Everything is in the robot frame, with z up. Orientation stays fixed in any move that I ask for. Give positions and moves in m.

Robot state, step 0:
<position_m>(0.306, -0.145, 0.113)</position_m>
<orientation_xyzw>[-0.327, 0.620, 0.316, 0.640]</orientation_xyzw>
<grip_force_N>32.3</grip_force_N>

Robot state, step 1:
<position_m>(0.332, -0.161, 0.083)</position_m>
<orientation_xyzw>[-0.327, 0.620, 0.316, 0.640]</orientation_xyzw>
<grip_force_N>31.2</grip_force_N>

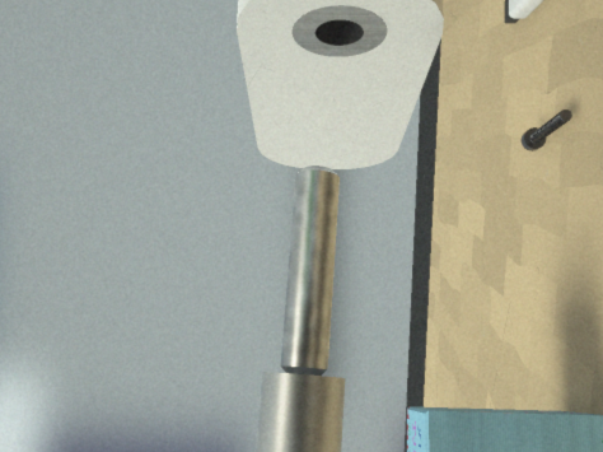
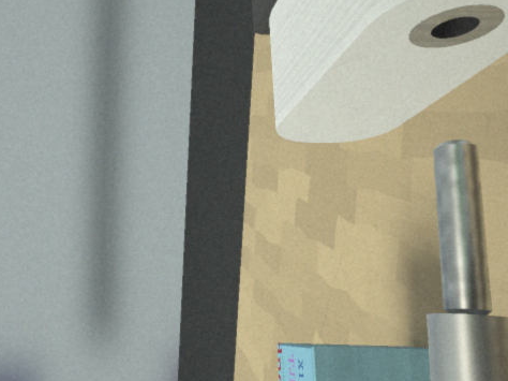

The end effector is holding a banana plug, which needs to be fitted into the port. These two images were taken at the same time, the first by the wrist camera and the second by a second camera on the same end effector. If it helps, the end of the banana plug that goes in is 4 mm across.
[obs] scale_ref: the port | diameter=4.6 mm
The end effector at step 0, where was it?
(0.306, -0.145, 0.113)
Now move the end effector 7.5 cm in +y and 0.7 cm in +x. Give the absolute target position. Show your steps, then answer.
Now at (0.332, -0.161, 0.083)
Move by (0.007, 0.075, 0.000)
x: 0.332 + 0.007 = 0.339
y: -0.161 + 0.075 = -0.086
z: 0.083 + 0.000 = 0.083
Answer: (0.339, -0.086, 0.083)
